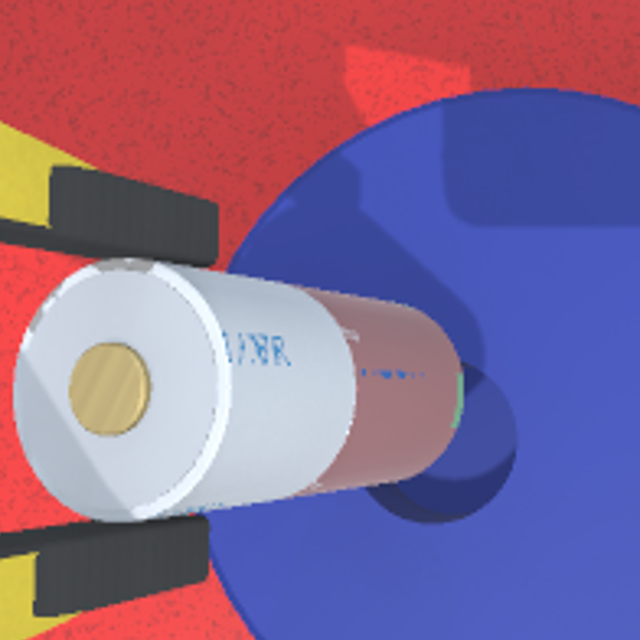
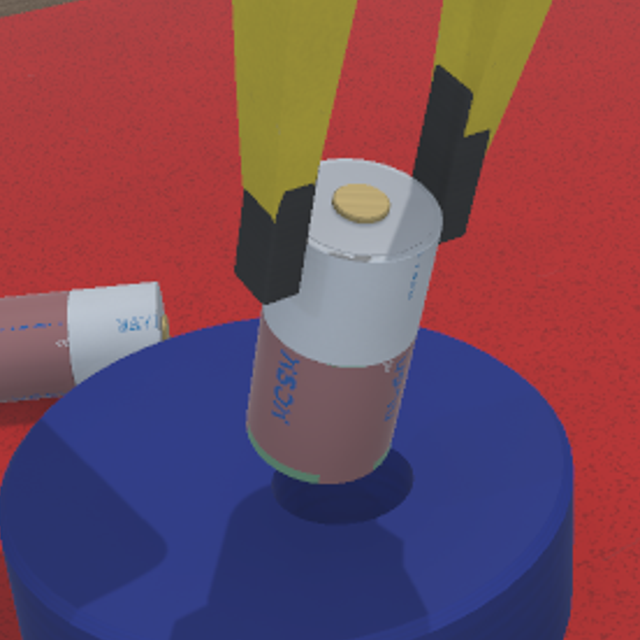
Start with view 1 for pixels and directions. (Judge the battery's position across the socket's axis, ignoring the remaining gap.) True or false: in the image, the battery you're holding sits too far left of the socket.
True

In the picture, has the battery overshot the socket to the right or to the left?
It has overshot to the left.

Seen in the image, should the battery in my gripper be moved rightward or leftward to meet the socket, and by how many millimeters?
Rightward, 4.2 mm

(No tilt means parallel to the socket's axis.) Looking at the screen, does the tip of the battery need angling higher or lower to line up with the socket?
Lower

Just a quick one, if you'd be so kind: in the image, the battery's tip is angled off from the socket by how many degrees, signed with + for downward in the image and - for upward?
-2°

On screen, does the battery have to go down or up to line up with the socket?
Down

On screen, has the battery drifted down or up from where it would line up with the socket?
Up

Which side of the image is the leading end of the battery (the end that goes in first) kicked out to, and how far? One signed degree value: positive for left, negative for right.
-17°

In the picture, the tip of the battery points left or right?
right
